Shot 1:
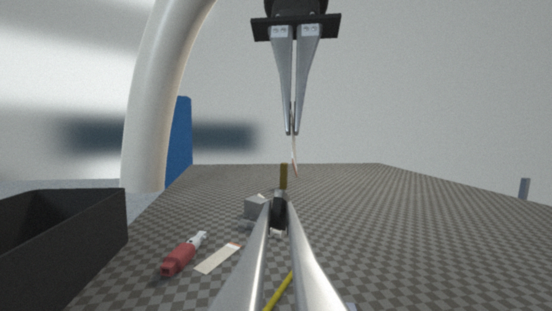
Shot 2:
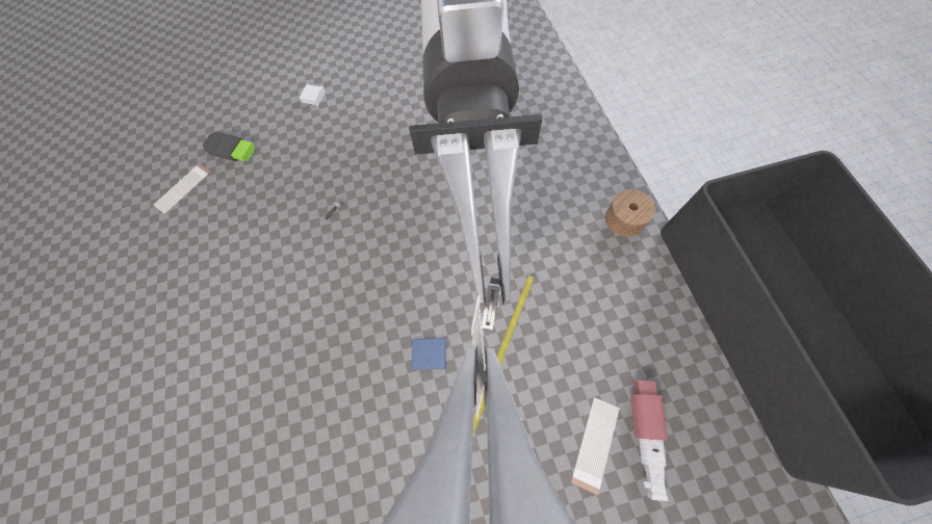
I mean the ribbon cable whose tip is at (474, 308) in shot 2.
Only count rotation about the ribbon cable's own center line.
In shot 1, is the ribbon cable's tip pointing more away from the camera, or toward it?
Toward
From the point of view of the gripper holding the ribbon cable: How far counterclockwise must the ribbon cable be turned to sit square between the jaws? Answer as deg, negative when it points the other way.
9
